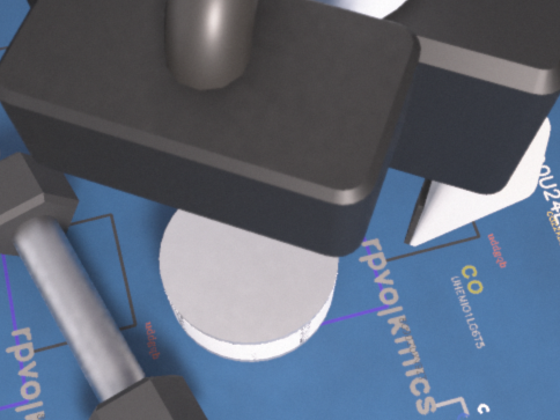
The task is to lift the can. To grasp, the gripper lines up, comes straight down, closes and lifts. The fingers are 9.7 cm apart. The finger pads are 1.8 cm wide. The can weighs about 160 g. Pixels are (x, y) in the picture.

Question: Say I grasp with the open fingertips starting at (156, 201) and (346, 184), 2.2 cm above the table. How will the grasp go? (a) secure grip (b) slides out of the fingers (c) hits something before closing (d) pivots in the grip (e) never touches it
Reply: b
